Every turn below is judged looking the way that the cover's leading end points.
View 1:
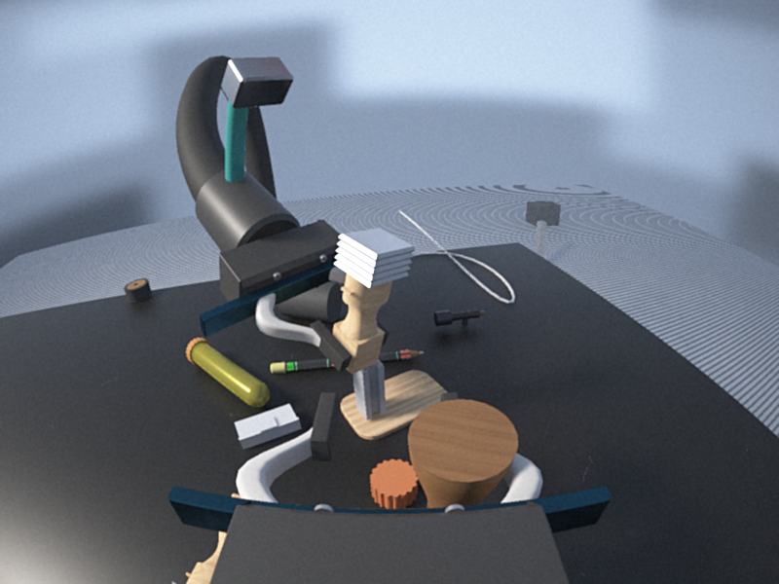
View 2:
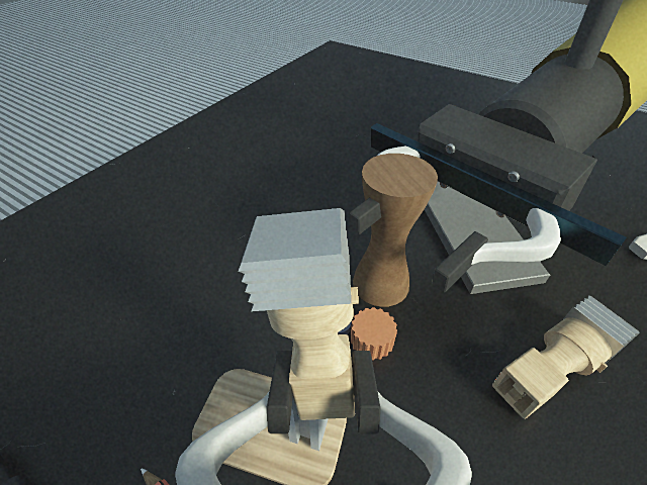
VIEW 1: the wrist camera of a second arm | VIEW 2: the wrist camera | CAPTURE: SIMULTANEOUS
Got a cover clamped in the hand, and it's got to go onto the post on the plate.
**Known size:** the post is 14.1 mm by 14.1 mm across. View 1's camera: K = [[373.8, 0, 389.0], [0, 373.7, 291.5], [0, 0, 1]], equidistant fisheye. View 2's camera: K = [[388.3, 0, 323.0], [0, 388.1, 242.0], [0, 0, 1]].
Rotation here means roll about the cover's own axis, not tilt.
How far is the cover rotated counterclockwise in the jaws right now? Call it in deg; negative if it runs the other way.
-1
